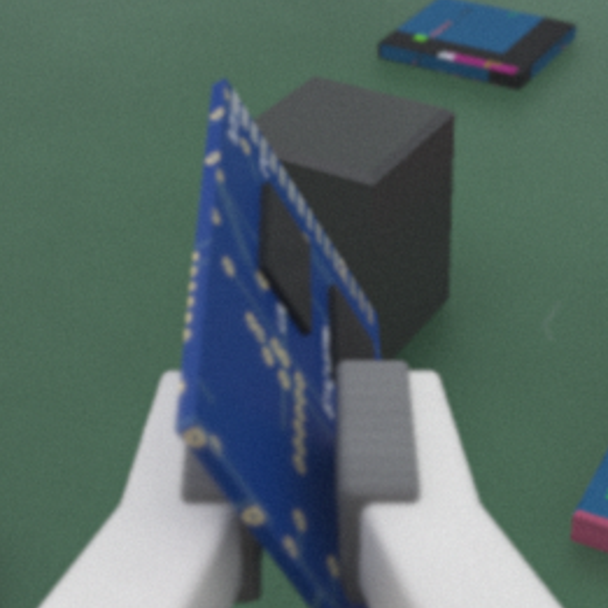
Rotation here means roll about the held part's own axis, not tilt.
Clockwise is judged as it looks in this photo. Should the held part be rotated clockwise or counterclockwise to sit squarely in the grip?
Clockwise

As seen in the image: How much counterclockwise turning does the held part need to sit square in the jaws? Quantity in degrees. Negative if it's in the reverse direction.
-28.5
